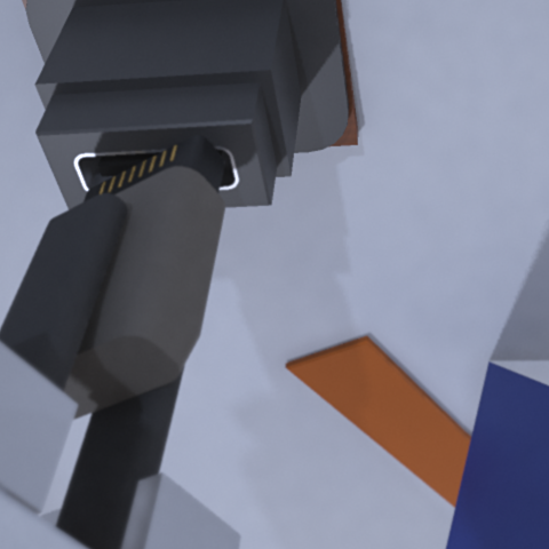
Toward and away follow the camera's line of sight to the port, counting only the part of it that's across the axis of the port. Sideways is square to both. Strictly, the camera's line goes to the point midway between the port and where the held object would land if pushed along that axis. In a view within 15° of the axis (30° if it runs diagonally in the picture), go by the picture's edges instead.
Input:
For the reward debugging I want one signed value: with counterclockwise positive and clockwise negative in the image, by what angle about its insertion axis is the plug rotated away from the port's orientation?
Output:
25°
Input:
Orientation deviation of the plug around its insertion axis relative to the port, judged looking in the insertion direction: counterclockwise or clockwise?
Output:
counterclockwise
